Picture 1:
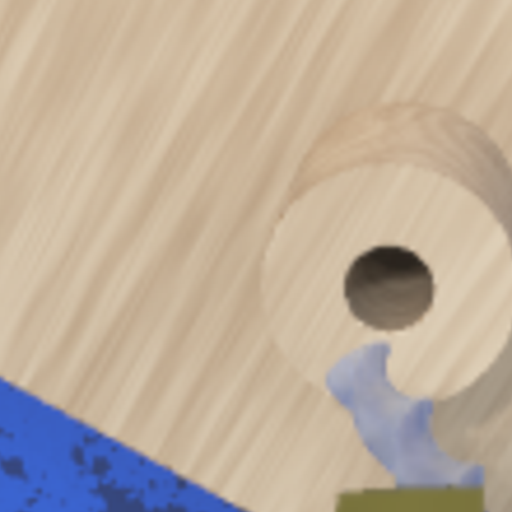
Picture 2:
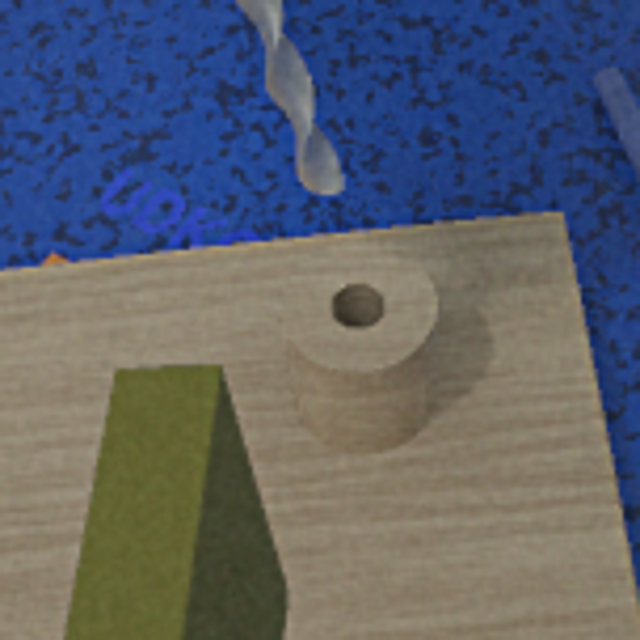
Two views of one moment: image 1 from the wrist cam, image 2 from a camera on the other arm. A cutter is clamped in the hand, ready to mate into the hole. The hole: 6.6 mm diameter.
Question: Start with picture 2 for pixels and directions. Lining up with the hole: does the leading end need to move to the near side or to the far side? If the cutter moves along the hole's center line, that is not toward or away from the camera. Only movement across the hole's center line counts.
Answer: far side

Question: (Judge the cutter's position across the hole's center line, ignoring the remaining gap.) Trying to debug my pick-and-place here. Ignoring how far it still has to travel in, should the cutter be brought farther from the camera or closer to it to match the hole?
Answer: Farther

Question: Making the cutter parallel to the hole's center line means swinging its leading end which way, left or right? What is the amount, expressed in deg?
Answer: 11 deg left

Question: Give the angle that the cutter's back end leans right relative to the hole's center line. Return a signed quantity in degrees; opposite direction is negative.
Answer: -11

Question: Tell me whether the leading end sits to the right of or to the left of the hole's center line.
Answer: left

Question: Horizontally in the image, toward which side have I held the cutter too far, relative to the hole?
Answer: The left.

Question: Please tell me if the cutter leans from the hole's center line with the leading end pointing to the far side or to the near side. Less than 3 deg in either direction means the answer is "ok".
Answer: near side

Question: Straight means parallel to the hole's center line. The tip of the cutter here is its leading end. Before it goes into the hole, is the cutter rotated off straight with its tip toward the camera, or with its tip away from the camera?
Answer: It's rotated with its tip toward the camera.

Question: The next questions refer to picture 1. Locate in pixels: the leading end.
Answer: [357, 365]

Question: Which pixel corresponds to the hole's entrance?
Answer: [389, 289]

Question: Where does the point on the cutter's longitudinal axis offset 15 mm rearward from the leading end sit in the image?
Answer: [410, 440]

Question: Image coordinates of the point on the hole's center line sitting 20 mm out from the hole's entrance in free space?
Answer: [370, 386]

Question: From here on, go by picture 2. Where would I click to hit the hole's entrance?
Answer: [358, 305]

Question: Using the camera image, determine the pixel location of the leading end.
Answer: [324, 187]

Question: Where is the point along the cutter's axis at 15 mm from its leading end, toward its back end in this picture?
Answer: [286, 77]

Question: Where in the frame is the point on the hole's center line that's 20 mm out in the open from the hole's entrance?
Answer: [349, 199]

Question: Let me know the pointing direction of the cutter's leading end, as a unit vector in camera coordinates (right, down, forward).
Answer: [0.24, 0.67, 0.70]

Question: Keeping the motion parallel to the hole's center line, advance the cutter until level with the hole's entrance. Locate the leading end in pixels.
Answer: [338, 321]

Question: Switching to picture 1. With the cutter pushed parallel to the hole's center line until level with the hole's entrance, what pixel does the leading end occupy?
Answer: [383, 247]
